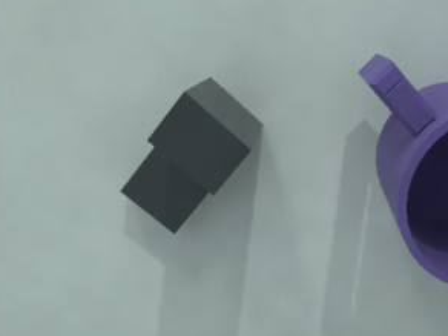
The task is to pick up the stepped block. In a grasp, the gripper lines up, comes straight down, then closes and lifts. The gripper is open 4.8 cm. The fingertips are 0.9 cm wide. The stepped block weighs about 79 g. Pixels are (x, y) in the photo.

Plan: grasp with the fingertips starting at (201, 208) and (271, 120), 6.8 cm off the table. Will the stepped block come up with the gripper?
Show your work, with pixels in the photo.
Way in: clear.
The fingers overlap it by 0.5 cm from their tips.
Width at the pads: 2.4 cm
Once gripped, the pads press on it head-on.
Weight: about 79 g
Center of mass: (201, 145), 1.9 cm horizontally from the middle of where it's gripped
The pads can hold that.
Answer: Yes.
